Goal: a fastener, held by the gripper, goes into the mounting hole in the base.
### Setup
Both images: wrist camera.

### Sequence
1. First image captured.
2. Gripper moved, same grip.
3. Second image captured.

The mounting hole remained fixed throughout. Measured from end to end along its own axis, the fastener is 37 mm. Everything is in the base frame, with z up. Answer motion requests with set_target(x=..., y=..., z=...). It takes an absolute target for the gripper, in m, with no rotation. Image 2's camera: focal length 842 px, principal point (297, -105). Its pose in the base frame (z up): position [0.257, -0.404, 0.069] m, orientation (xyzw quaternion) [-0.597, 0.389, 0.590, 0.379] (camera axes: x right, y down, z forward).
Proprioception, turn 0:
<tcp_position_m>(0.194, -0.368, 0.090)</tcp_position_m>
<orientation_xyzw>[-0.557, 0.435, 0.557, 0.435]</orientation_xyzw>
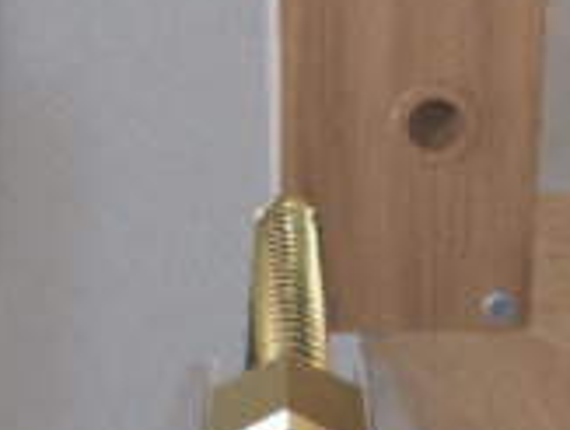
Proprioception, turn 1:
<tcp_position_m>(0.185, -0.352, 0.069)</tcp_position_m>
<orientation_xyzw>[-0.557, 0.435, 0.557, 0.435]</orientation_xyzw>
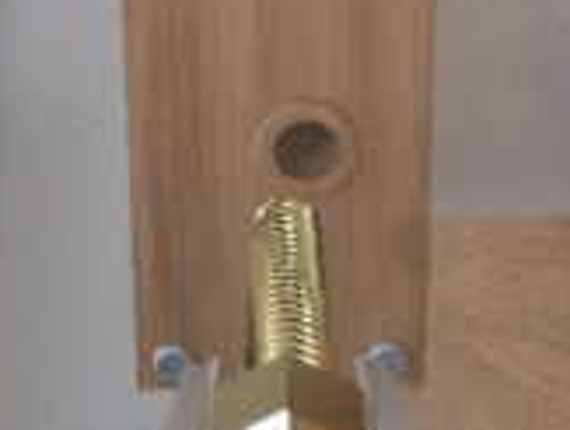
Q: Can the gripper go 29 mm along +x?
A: set_target(x=0.214, y=-0.352, z=0.069)
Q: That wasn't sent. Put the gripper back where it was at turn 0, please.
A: set_target(x=0.194, y=-0.368, z=0.090)
